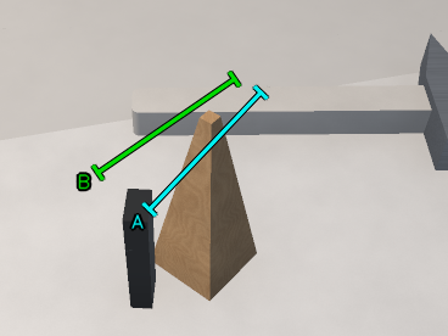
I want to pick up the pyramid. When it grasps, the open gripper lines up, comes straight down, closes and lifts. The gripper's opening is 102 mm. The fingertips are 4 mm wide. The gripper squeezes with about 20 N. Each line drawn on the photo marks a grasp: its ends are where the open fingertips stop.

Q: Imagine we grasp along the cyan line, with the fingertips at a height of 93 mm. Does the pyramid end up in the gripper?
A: Yes
